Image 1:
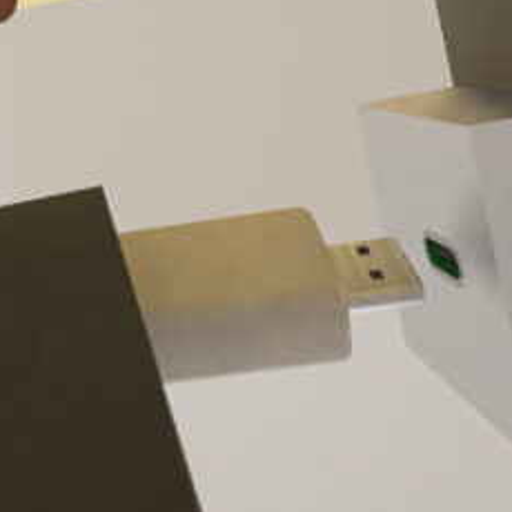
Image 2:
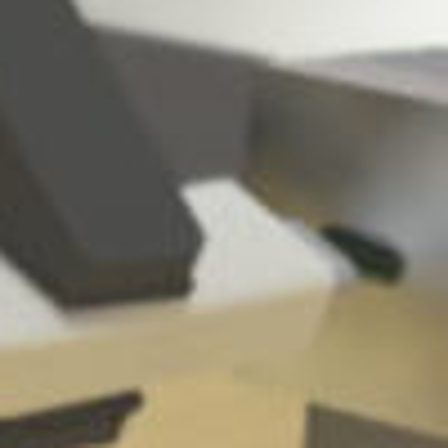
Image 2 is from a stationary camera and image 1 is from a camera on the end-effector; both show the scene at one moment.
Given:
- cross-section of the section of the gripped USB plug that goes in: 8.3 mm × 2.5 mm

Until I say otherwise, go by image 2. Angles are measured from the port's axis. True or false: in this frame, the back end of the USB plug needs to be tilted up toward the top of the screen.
True

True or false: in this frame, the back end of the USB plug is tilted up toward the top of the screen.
False

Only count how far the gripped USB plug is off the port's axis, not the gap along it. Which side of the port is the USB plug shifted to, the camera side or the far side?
The far side, 1 mm.

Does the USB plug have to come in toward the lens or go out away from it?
in

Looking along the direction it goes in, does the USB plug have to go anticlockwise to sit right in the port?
Yes

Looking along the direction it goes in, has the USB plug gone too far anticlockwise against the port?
No

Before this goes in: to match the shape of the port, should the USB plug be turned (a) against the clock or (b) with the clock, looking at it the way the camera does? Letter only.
a
